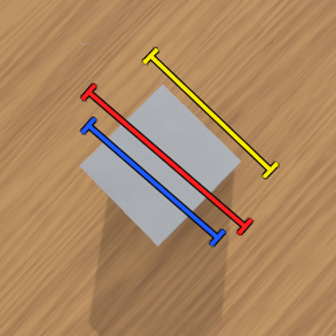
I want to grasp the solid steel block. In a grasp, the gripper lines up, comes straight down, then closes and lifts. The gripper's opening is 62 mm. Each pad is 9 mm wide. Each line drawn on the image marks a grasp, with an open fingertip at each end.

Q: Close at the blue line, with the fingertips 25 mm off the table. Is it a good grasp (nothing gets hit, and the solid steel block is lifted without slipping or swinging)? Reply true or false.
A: true
